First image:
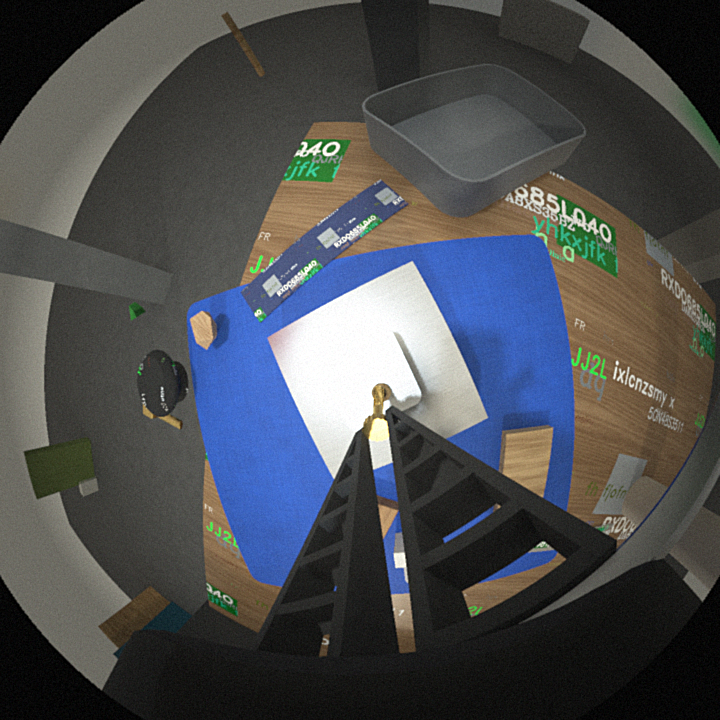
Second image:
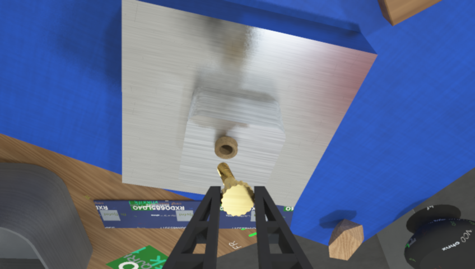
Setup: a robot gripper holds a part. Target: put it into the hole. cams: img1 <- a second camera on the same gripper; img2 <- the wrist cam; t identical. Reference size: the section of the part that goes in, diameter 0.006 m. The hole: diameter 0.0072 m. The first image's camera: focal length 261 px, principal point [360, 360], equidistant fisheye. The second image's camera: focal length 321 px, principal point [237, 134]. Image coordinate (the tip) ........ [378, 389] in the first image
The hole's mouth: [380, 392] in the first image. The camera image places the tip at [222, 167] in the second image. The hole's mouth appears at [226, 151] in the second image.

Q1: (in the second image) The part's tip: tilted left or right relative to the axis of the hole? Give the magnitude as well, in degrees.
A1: left, 12°

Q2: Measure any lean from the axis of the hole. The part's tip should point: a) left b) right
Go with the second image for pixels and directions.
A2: b

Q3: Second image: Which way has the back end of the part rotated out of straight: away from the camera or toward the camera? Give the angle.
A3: Toward the camera, 23°

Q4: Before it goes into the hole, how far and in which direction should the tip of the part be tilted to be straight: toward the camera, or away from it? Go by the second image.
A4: 23° toward the camera

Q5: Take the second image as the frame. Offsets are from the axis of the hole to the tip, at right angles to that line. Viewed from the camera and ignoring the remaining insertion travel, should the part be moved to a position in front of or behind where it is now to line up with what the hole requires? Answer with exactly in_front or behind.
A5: in_front

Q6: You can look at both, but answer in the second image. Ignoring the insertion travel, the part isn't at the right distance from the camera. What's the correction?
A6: Bring it closer to the camera.
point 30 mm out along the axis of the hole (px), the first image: [376, 400]
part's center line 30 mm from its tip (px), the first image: [377, 422]
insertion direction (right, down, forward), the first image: [0.16, -0.01, 0.99]
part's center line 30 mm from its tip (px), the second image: [235, 194]
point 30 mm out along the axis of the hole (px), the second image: [224, 195]
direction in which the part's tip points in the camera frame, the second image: [-0.23, -0.29, 0.93]
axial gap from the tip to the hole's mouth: 9.3 mm
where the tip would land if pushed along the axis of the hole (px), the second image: [223, 155]
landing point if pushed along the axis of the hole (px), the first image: [380, 388]
